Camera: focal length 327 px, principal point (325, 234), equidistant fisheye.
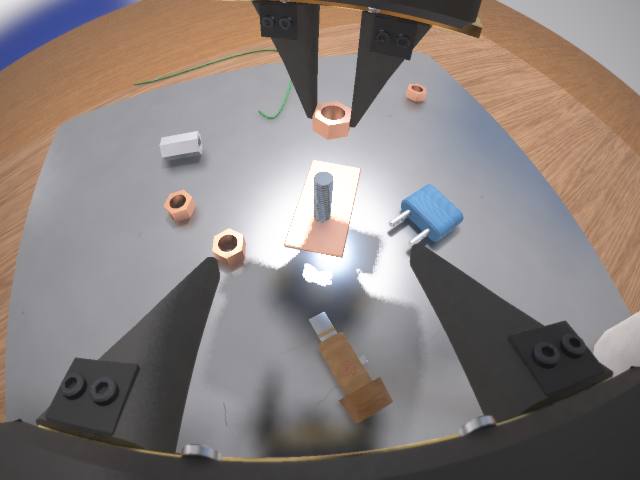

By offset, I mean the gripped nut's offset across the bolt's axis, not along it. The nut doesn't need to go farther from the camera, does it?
No, it doesn't.
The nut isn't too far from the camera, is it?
Yes, it is.
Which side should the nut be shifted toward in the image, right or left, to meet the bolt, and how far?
Left, 3 mm
